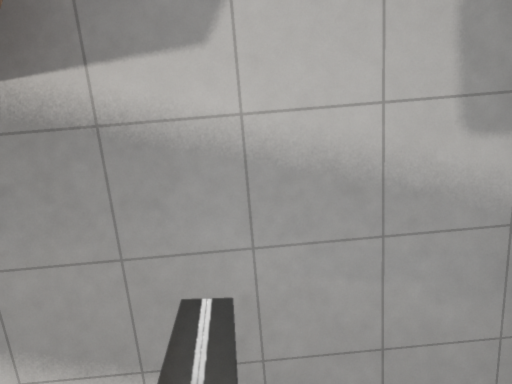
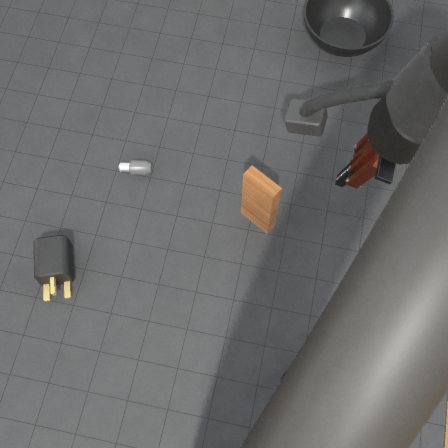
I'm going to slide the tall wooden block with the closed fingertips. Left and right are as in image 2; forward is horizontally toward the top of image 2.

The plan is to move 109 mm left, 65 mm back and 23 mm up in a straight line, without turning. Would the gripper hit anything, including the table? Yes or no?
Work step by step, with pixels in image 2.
Path of the gripper's tip: [339, 181] to [244, 225]
Height above the table: 23 mm to 46 mm
After 81 mm, a finger hits the tall wooden block at [277, 211].
Answer: Yes
